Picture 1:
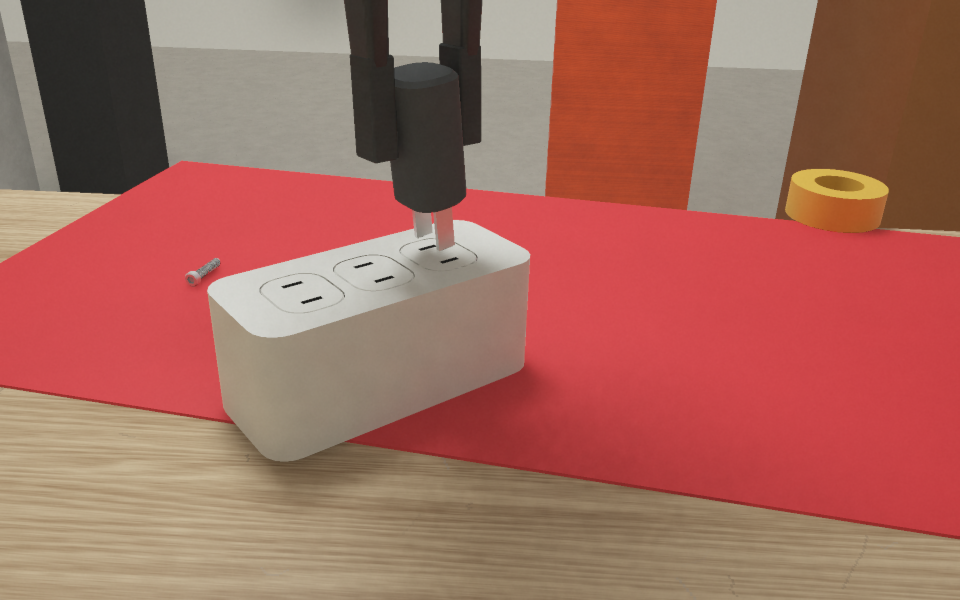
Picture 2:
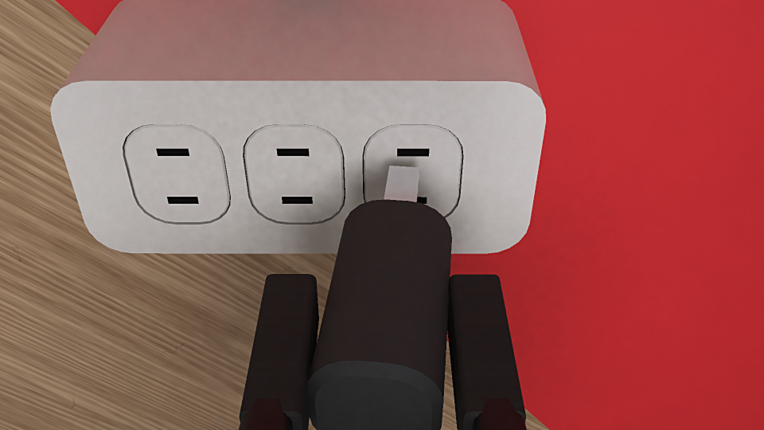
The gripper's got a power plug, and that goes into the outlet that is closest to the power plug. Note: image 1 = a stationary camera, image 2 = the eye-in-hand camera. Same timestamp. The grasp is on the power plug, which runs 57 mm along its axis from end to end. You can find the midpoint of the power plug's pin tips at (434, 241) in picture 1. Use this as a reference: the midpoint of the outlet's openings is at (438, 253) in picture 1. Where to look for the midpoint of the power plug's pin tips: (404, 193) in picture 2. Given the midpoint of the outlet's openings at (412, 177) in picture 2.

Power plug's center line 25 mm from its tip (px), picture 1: (428, 171)
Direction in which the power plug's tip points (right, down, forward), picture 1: [0.06, 0.86, 0.51]
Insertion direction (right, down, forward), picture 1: [-0.02, 0.89, 0.45]
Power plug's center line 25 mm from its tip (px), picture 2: (393, 274)
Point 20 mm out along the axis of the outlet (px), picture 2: (415, 237)
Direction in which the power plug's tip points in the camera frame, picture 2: [0.11, -0.62, 0.77]
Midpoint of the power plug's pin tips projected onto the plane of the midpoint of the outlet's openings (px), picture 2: (403, 179)
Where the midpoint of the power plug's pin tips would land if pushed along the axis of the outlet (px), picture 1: (434, 255)
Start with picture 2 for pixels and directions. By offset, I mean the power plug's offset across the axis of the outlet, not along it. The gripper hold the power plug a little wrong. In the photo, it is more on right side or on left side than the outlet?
Left side
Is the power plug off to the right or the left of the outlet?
It's off to the left.
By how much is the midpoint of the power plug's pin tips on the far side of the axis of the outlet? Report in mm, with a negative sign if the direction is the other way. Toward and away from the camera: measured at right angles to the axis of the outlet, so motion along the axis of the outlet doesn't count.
+0.5
